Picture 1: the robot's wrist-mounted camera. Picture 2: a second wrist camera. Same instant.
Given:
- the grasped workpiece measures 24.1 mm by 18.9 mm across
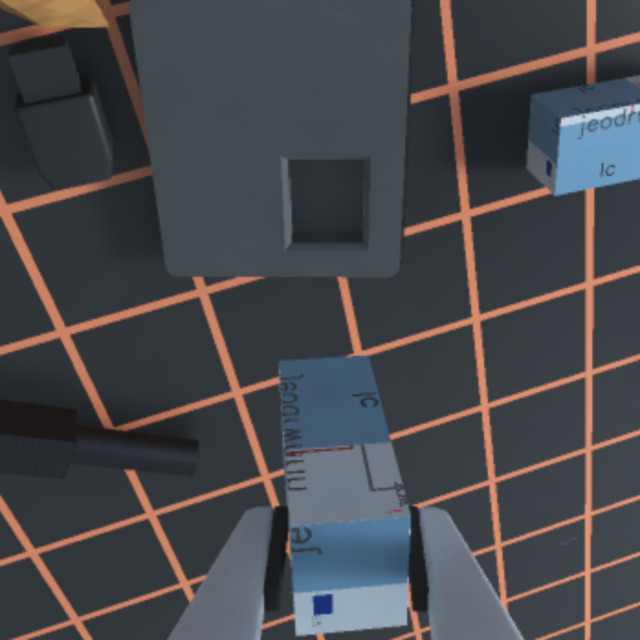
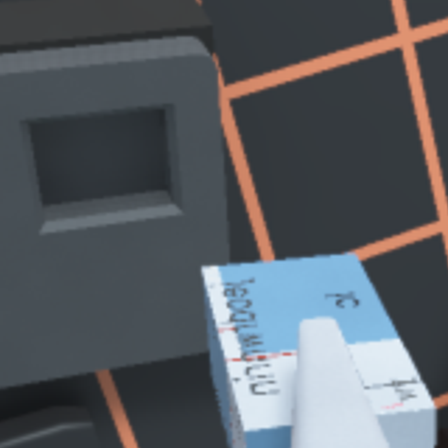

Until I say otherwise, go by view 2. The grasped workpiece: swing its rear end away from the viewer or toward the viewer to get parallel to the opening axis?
away

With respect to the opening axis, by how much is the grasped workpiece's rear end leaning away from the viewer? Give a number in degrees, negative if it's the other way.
-9

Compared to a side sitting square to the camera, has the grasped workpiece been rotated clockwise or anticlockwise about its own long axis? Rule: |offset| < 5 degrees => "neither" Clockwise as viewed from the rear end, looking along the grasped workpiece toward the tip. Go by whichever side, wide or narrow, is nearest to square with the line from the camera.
clockwise

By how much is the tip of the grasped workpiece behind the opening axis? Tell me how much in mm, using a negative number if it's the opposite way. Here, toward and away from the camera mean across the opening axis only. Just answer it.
+5
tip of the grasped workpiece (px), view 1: [324, 405]
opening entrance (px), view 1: [326, 205]
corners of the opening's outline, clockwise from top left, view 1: [287, 161], [364, 162], [363, 245], [290, 245]
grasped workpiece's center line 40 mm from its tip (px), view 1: [345, 537]
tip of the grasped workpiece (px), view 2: [282, 315]
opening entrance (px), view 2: [105, 169]
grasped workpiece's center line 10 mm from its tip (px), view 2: [292, 343]
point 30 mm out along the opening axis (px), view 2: [138, 244]
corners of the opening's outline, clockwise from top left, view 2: [29, 127], [166, 111], [175, 207], [45, 225]
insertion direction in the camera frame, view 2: [-0.36, -0.61, 0.71]
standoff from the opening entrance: 60 mm
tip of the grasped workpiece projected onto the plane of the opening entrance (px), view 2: [193, 154]
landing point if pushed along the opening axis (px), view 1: [329, 259]

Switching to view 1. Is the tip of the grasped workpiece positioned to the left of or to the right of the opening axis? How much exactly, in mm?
right, 2 mm

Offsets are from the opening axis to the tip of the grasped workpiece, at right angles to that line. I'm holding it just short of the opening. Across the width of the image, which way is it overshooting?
To the right.
